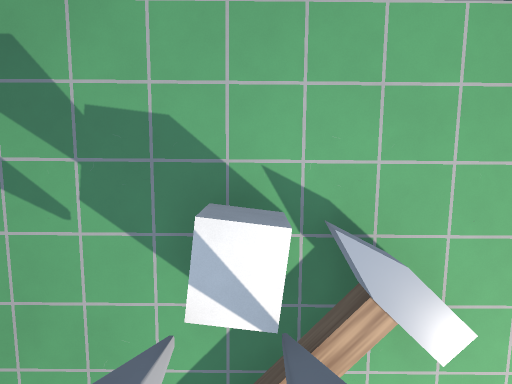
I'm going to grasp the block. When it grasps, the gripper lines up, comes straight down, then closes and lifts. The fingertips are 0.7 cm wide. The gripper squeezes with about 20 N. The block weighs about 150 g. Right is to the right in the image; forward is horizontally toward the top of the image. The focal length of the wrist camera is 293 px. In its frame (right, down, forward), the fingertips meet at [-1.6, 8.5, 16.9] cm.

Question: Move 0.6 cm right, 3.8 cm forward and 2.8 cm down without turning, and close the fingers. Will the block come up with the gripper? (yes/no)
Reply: yes

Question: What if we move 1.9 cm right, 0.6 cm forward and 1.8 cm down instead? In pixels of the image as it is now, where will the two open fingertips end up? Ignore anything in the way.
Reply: [212, 314] and [309, 312]
